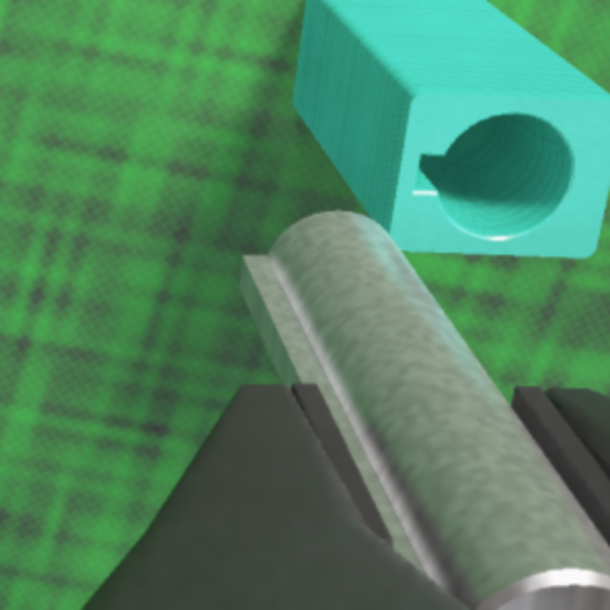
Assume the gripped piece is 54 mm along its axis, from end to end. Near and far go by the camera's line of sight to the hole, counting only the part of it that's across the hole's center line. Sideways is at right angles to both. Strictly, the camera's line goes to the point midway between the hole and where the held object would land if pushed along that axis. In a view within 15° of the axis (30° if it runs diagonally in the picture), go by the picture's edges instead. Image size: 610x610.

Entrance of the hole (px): (505, 177)
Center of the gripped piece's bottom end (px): (329, 270)
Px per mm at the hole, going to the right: 9.5
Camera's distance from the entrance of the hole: 16.2 cm
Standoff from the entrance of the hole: 10.3 mm
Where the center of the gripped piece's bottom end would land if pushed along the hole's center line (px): (303, 225)
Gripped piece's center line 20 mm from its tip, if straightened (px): (392, 378)

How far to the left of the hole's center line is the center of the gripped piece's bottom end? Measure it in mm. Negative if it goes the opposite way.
20.3

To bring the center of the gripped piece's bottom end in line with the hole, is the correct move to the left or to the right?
Right
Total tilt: 0°
